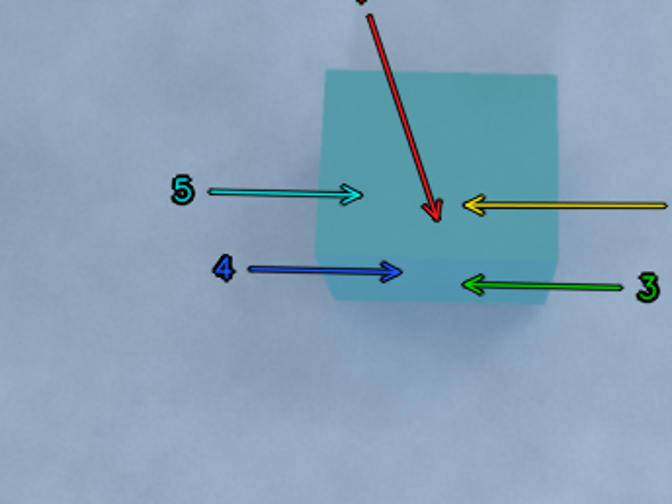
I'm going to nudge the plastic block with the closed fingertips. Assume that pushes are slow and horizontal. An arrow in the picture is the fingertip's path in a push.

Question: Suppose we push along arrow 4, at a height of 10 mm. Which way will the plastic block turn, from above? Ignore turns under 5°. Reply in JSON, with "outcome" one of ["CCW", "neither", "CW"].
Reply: {"outcome": "CCW"}
